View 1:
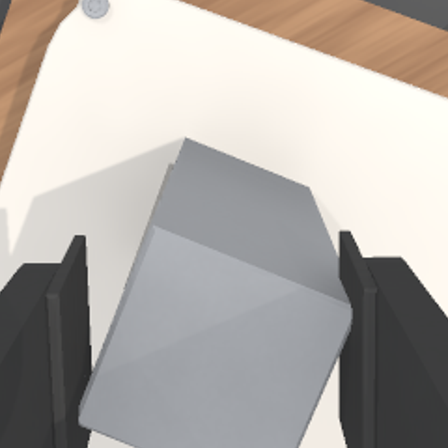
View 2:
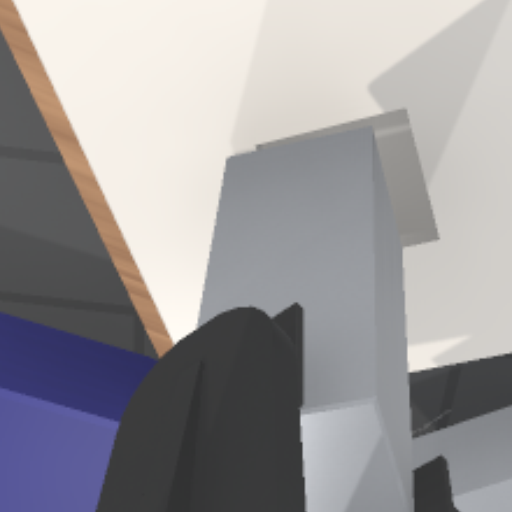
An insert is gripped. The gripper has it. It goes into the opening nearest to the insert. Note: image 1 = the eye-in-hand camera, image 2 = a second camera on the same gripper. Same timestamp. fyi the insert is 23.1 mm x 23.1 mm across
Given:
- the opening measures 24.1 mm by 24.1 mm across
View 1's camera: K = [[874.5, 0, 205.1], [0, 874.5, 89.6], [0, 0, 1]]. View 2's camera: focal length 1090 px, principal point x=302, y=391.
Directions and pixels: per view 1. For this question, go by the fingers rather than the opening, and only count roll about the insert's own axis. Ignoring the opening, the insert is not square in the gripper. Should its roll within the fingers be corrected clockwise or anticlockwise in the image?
Anticlockwise
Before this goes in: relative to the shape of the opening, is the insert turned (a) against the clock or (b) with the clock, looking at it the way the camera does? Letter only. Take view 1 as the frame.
b
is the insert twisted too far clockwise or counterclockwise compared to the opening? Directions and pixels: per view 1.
clockwise
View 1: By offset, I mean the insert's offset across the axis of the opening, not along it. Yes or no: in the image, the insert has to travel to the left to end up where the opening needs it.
Yes
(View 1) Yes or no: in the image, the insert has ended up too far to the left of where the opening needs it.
No
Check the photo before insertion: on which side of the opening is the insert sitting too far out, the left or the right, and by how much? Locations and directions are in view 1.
The right, 2 mm
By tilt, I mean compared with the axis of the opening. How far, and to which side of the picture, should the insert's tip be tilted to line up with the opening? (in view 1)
2° to the left
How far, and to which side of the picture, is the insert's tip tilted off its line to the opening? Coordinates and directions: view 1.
2° to the right
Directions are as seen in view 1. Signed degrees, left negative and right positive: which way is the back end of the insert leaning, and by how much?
-2°
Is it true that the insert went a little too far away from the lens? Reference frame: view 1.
No
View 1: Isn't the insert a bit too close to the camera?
Yes
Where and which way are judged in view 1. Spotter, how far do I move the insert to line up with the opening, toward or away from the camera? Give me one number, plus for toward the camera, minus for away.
-5 mm
